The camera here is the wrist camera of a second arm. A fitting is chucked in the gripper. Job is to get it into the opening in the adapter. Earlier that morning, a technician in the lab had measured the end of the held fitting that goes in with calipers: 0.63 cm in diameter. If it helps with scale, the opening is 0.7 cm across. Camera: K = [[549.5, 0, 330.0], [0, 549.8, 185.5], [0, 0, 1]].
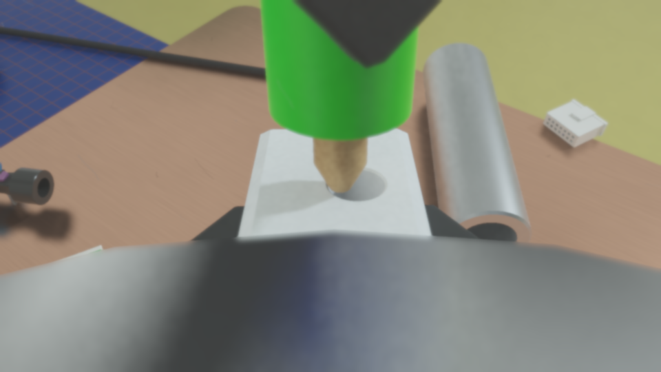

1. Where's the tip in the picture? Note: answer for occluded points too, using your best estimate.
(340, 186)
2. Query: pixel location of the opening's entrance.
(356, 183)
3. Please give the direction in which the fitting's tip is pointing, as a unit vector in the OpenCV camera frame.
[0.01, 0.82, 0.57]
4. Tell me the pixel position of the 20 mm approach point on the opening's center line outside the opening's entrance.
(360, 19)
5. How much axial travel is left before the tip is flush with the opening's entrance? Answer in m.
0.0001 m
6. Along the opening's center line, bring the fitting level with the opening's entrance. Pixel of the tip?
(340, 187)
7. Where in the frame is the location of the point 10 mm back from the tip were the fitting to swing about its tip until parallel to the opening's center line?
(340, 111)
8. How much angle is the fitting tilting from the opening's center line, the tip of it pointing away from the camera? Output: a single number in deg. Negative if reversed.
0
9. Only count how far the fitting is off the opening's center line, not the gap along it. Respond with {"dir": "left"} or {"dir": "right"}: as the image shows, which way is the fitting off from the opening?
{"dir": "left"}
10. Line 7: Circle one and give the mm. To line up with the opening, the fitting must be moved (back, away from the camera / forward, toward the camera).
Back, away from the camera, 0.9 mm
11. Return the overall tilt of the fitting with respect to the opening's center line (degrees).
0°
